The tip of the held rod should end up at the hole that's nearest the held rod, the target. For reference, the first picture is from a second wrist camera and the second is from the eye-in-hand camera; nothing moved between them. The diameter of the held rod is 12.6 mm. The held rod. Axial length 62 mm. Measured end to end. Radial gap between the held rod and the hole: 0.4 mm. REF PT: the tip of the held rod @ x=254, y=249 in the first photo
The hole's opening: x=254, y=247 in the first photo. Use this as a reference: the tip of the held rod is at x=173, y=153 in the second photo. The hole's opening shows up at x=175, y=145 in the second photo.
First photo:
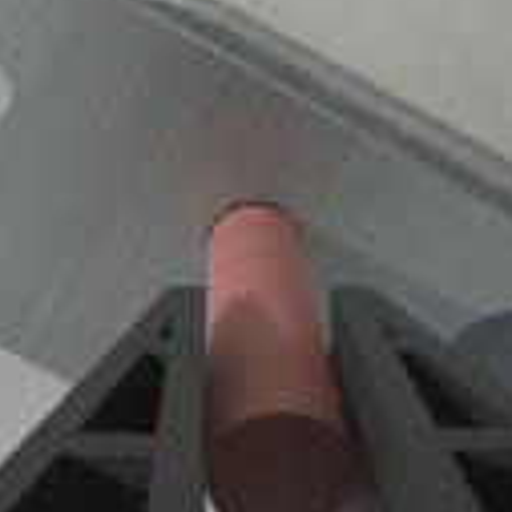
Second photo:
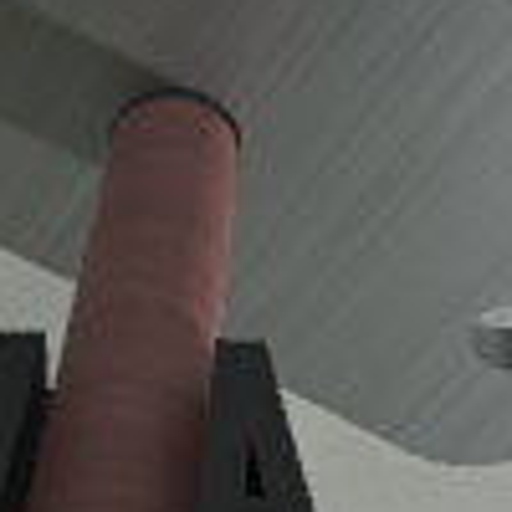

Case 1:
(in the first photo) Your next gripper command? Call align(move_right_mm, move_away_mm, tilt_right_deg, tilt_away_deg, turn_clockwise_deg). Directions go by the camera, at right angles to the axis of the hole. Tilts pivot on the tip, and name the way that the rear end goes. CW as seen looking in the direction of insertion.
align(0.0, 0.1, 0, 0, 0)
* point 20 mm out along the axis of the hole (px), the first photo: x=259, y=298
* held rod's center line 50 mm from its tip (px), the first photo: x=273, y=414
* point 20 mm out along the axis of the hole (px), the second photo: x=155, y=256
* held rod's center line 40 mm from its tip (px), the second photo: x=130, y=415
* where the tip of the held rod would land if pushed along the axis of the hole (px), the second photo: x=175, y=146
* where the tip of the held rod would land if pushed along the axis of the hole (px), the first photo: x=254, y=246
